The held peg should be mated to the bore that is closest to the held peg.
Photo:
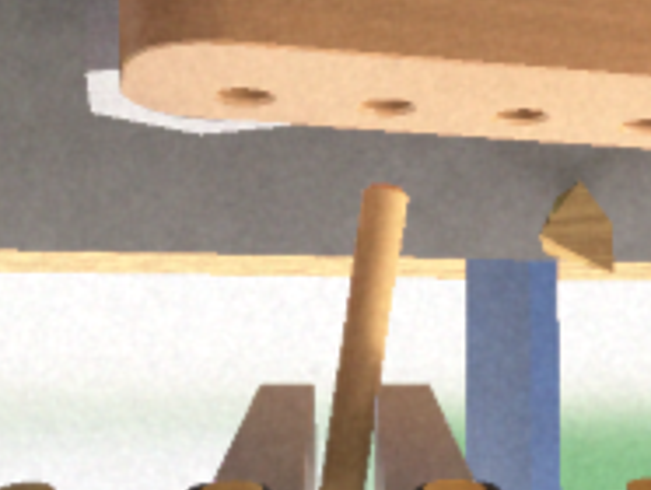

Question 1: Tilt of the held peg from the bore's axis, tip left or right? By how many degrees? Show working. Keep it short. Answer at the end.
Tip at (386, 188)
30 mm back along its center line: (345, 468)
If it were straight, that would be at (387, 471)
The difference has a component of 42.1 px left
At about 9.58 px/mm, that's 42.1 / 9.58 = 4.4 mm
Its rear end leans asin(4.4 / 30) = 8° that way, so its tip points right
Final answer: right, 8°
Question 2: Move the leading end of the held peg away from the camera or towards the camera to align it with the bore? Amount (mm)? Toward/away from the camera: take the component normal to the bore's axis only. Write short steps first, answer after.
Tip at (386, 188), bore at (386, 107)
Gap along the axis ≈ 8.9 mm
Pushed straight in, it lands at (385, 105)
Its miss has a component of 2.5 px towards the camera
Scale that way ≈ 2.67 px/mm
Offset = 2.5 / 2.67 = 0.9 mm
Final answer: away, 0.9 mm
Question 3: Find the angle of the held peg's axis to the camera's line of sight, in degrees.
74°
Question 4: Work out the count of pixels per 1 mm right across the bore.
9.3
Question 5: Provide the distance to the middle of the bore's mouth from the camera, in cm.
14.2 cm
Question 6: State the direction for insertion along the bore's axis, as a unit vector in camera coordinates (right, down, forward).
[-0.01, -1.00, 0.04]
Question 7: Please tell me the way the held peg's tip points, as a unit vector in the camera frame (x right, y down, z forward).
[0.14, -0.99, 0.10]
